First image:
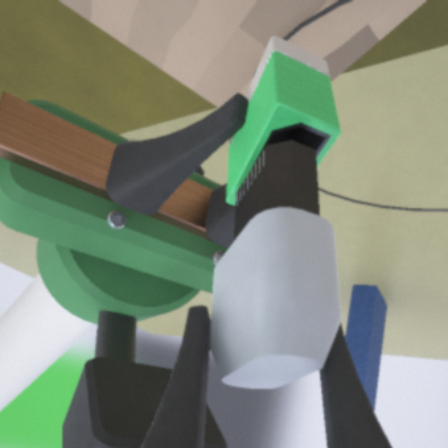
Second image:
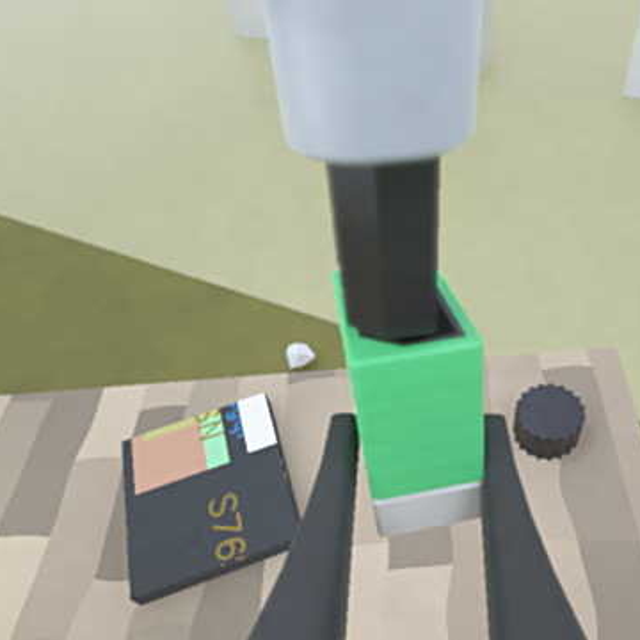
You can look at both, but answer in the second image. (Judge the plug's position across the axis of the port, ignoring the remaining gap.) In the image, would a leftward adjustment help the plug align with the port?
No
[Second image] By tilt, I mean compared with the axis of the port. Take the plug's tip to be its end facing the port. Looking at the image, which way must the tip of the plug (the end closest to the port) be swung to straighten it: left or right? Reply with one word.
right
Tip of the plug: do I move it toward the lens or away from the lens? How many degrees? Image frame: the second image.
Toward the lens, 8°
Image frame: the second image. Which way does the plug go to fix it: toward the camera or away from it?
Away from the camera, 0.7 mm.
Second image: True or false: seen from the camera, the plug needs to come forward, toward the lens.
False
